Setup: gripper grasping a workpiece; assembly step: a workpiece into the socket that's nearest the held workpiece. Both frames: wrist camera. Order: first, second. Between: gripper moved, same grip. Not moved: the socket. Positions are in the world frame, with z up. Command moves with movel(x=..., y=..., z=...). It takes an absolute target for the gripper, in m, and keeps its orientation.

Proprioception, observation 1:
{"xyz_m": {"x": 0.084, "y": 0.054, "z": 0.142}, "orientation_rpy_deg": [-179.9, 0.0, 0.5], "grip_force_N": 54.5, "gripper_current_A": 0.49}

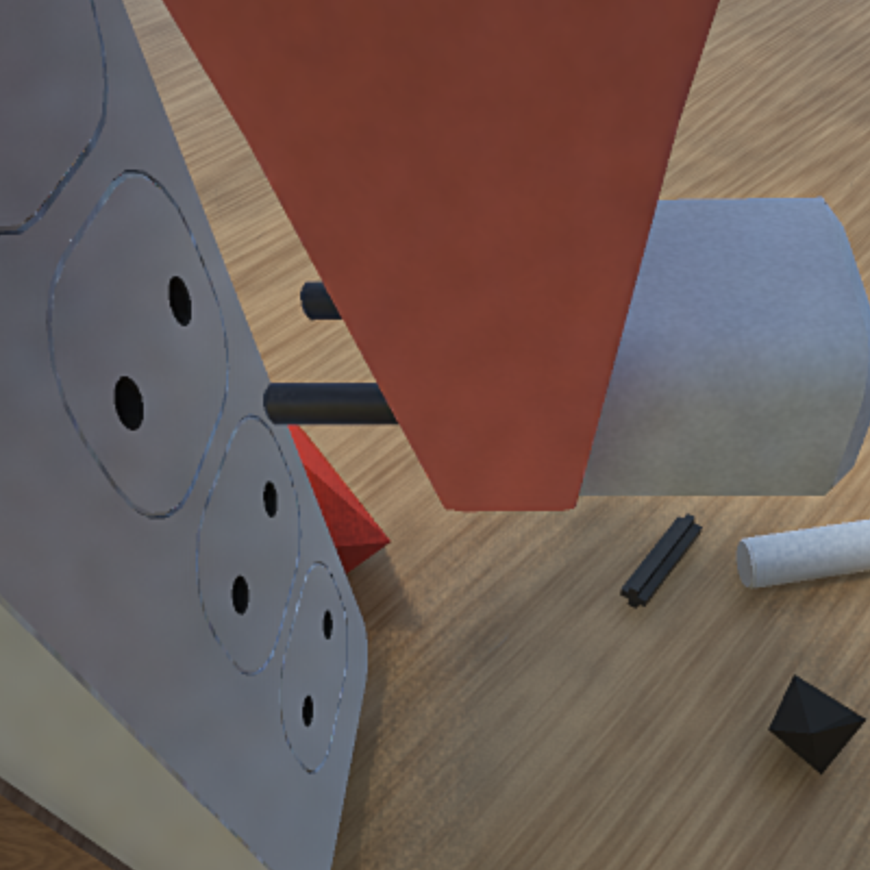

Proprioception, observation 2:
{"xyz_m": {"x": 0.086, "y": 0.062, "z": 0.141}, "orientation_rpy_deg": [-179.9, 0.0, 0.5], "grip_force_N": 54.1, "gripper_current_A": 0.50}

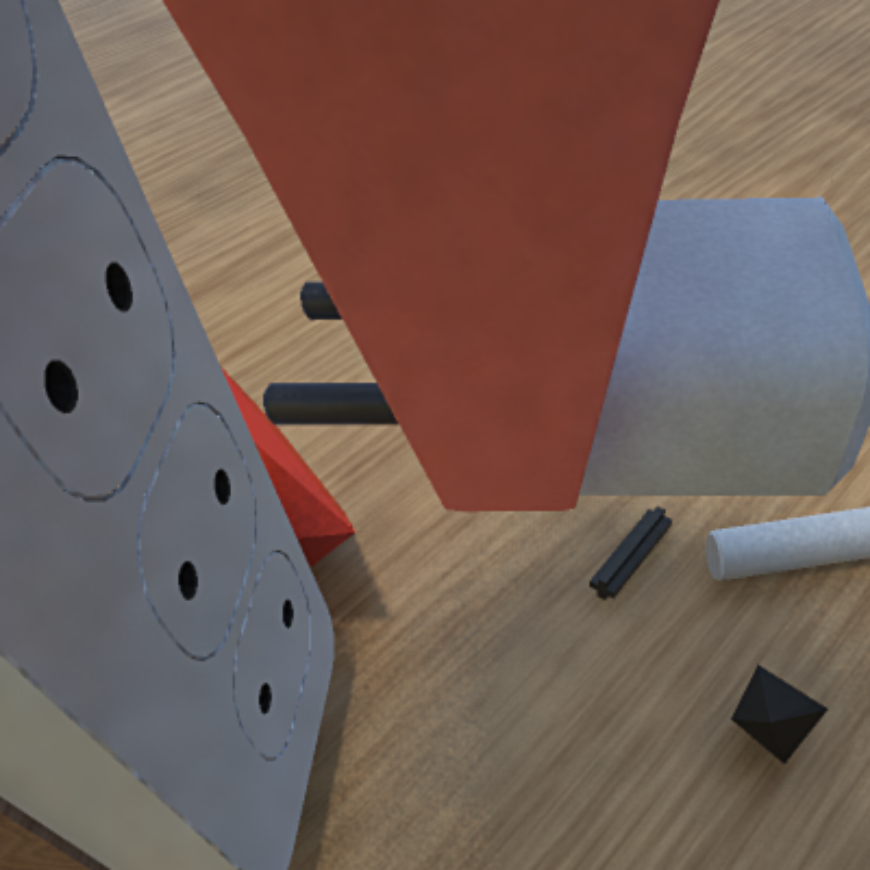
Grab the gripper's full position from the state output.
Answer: {"x": 0.086, "y": 0.062, "z": 0.141}

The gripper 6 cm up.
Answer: movel(x=0.086, y=0.062, z=0.201)
